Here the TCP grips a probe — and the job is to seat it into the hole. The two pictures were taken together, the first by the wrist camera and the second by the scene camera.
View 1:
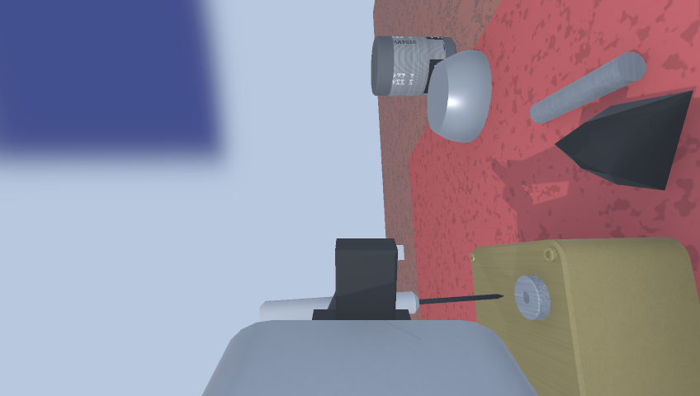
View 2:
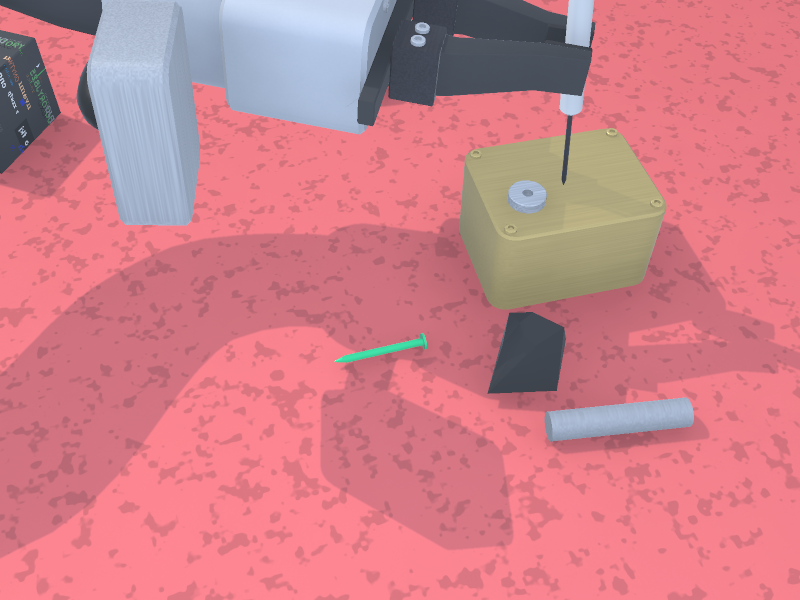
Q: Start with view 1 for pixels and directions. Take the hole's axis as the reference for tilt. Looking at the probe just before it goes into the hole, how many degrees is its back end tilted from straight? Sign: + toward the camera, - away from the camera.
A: +4°
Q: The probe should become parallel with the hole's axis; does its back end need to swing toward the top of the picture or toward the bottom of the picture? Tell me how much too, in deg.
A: 2° up
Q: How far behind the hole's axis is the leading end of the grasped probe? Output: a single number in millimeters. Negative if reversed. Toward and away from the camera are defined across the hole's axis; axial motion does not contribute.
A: 16
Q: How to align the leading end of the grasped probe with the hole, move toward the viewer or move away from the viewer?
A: Toward
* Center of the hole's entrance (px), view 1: (525, 297)
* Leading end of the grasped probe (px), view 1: (503, 295)
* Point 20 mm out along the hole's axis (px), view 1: (474, 299)
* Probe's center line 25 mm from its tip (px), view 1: (448, 299)
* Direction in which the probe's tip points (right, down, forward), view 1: [0.99, -0.03, 0.13]
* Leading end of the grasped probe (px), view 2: (563, 184)
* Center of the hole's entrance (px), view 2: (527, 192)
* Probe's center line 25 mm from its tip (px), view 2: (567, 138)
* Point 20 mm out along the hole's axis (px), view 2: (533, 156)
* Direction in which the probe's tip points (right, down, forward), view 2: [0.06, 0.66, 0.75]
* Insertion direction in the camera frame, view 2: [-0.01, 0.65, 0.76]
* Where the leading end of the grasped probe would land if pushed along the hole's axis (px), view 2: (563, 185)
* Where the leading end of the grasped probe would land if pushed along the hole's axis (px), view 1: (504, 295)
